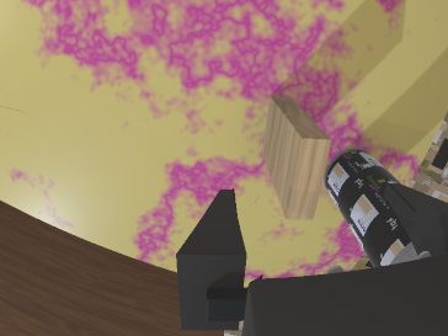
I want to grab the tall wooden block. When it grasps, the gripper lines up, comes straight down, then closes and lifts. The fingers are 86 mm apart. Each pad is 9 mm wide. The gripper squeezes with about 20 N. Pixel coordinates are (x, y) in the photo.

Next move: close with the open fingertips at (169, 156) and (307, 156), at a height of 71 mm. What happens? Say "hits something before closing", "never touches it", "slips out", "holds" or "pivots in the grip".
hits something before closing
